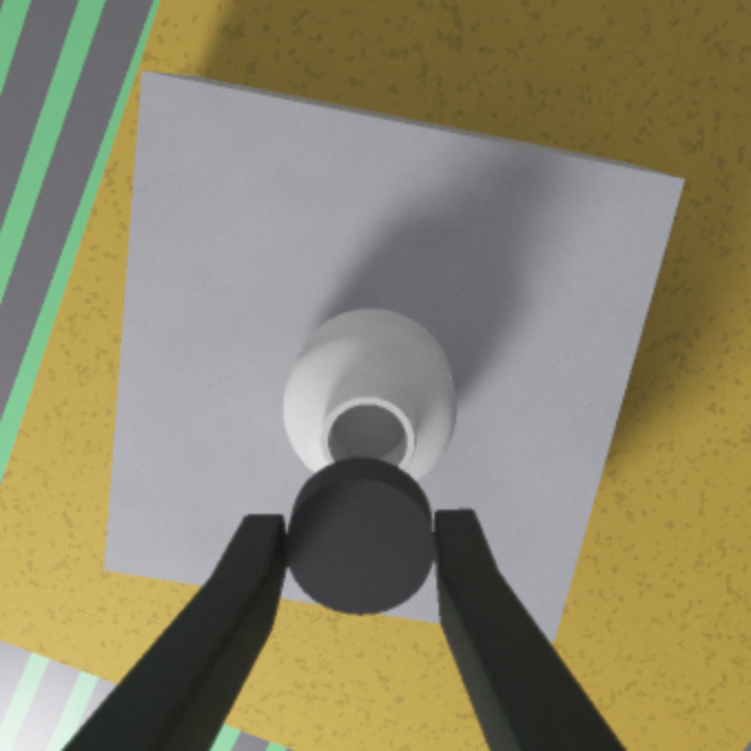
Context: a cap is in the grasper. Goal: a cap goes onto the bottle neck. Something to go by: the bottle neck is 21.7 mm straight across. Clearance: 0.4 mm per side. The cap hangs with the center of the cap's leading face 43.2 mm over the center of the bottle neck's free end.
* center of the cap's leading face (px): (361, 523)
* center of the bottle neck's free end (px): (367, 442)
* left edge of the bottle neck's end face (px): (321, 438)
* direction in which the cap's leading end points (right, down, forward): [-0.01, -0.39, 0.92]
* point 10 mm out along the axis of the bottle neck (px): (366, 457)
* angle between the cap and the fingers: 0°
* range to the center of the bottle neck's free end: 22.1 cm
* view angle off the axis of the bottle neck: 19°
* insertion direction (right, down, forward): [-0.01, -0.39, 0.92]
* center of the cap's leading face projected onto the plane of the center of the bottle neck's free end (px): (368, 446)
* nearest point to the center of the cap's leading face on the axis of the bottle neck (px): (361, 518)

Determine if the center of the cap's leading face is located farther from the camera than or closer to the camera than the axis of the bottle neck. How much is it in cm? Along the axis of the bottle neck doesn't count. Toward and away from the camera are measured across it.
0.10 cm farther

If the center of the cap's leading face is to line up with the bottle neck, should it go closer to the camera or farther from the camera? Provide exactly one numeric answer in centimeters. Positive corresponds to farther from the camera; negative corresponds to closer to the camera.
-0.10
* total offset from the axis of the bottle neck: 0.10 cm
